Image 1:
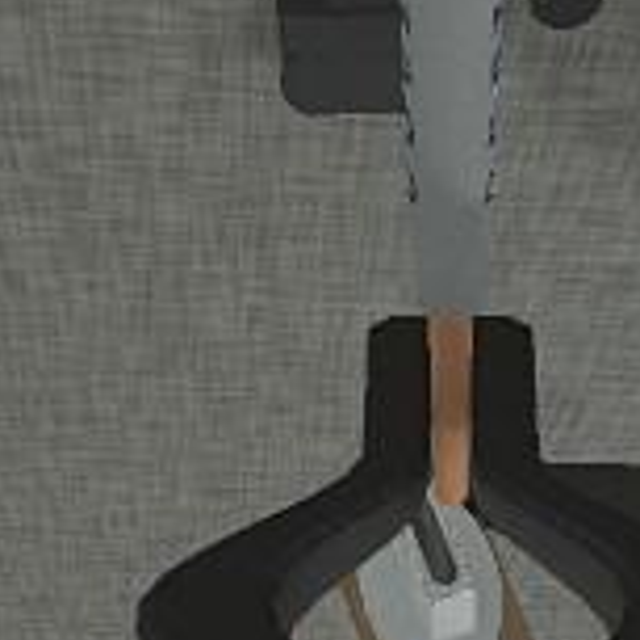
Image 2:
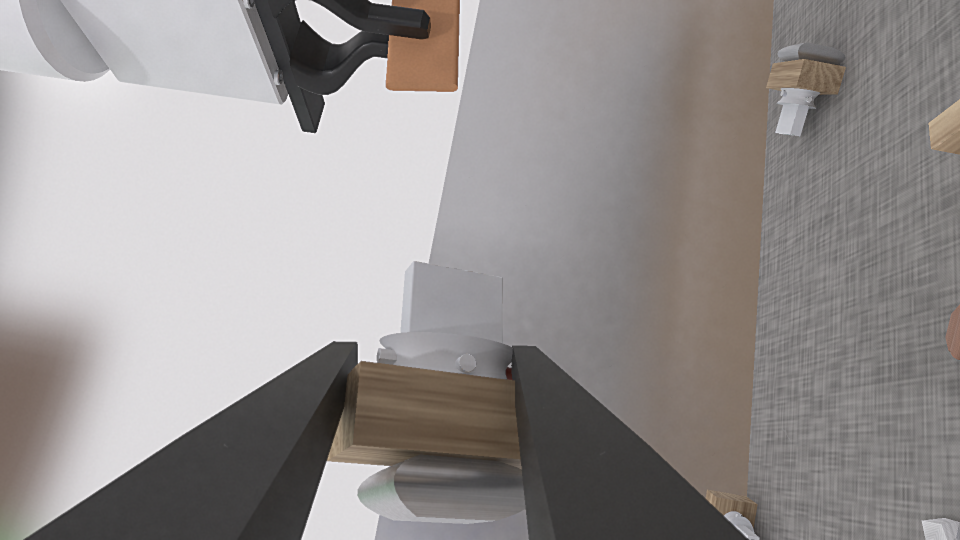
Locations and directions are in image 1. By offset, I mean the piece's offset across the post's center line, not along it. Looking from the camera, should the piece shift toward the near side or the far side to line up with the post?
Near side
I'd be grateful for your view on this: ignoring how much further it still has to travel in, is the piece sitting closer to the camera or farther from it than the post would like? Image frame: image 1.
farther
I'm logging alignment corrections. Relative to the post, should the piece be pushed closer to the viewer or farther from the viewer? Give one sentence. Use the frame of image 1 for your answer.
It should be pushed closer to the viewer.
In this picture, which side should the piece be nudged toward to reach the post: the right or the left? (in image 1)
It should be nudged toward the right.
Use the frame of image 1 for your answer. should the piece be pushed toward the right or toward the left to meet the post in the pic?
toward the right
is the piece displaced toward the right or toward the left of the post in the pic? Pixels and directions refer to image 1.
toward the left
